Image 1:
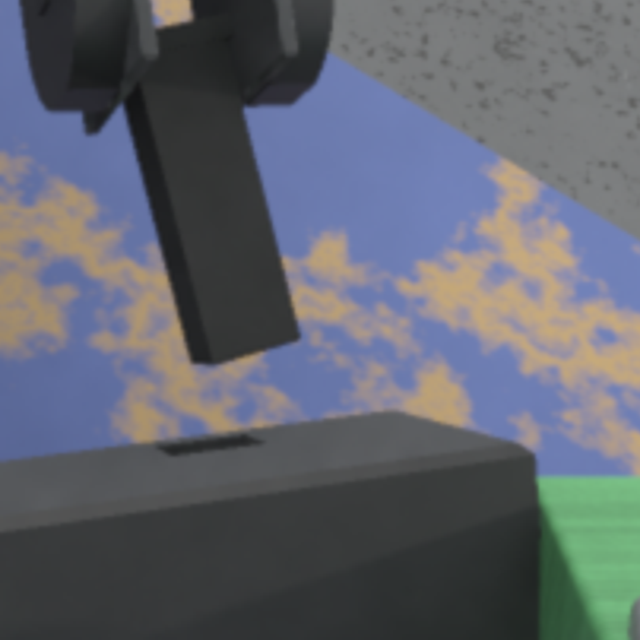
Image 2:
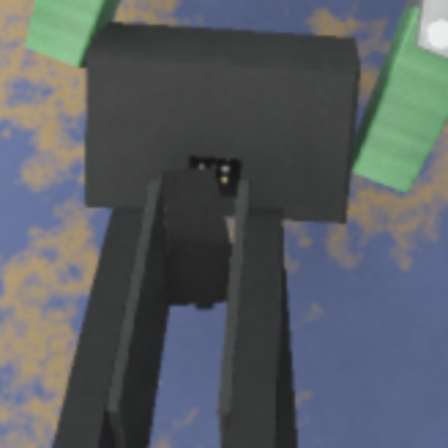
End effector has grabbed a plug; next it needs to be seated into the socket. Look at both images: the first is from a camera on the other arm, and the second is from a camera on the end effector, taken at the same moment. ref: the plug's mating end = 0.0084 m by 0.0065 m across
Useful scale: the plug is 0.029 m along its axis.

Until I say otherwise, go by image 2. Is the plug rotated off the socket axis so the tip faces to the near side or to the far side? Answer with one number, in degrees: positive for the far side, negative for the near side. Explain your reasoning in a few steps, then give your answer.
Tip at (187, 186)
20 mm back along its center line: (198, 249)
If it were straight, that would be at (176, 243)
The difference has a component of 2.7 px to the far side
At about 6.33 px/mm, that's 2.7 / 6.33 = 0.4 mm
Its rear end leans asin(0.4 / 20) = 1° that way, so its tip points to the near side
=> -1

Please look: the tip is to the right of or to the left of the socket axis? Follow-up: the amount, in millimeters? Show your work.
Tip at (187, 186), socket at (214, 176)
Gap along the axis ≈ 7.9 mm
Pushed straight in, it lands at (191, 167)
Its miss has a component of 23.5 px left
Scale that way ≈ 6.12 px/mm
Offset = 23.5 / 6.12 = 3.8 mm
=> left, 3.8 mm
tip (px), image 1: (245, 353)
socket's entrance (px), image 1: (209, 444)
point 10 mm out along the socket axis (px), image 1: (199, 333)
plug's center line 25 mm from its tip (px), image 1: (174, 76)
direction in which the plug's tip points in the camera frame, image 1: [0.25, 0.96, 0.09]
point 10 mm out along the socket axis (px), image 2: (210, 201)
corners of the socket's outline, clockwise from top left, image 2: (188, 155), (241, 159), (239, 197), (186, 193)
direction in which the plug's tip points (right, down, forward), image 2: [-0.18, -0.39, 0.90]
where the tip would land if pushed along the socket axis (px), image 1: (253, 441)
